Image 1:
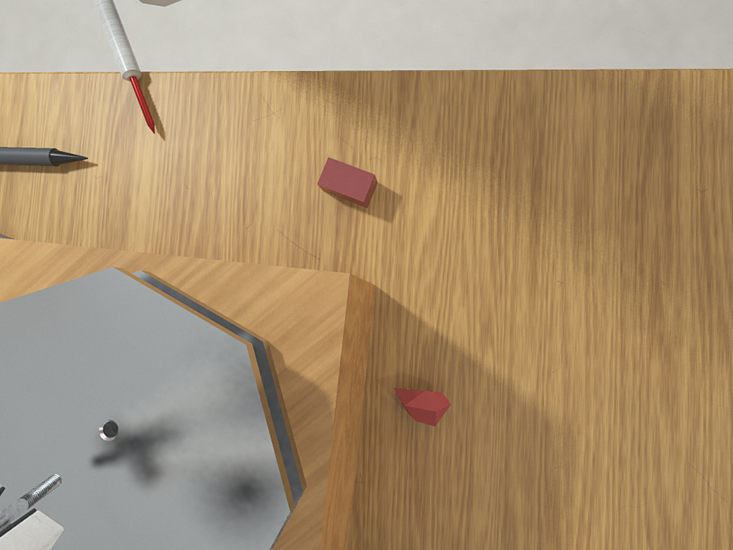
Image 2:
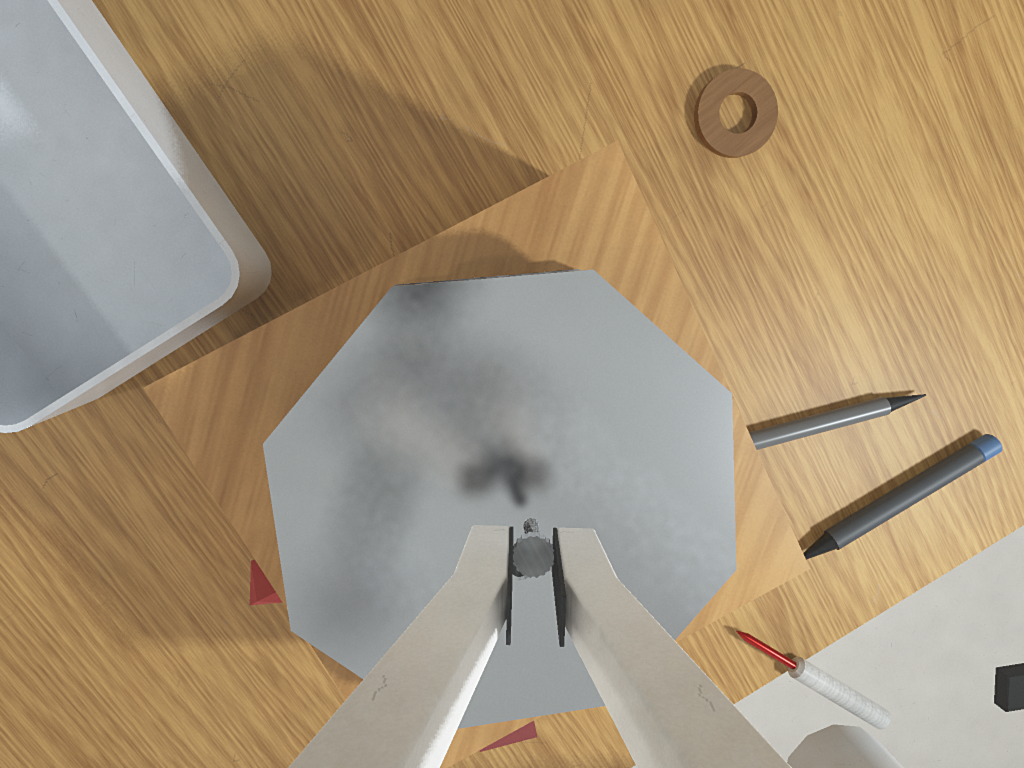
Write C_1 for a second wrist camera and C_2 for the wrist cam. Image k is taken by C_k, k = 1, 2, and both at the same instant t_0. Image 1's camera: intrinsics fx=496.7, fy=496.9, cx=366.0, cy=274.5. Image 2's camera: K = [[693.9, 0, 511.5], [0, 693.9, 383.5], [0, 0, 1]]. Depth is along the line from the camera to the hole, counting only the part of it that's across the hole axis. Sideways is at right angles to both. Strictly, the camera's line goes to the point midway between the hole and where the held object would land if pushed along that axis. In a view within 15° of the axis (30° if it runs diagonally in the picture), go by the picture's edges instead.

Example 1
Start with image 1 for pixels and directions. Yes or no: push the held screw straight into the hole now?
No. Swing the held screw's back end 10° toward the top of the picture, pivoting on its leading end. Move the held screw 7.8 mm toward the top of the picture and 14.7 mm to the near side. Then push it straight in.
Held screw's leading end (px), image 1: (56, 479)
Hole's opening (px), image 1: (108, 430)
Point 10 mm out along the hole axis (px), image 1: (88, 438)
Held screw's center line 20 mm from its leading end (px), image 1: (4, 517)
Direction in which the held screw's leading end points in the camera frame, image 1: [0.07, -0.09, 0.99]
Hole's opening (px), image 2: (520, 569)
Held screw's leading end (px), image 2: (531, 524)
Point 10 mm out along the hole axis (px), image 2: (525, 585)
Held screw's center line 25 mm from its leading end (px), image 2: (533, 554)
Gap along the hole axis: 9.3 mm
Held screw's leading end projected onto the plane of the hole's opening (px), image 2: (525, 512)
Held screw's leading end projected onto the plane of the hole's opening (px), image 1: (77, 470)
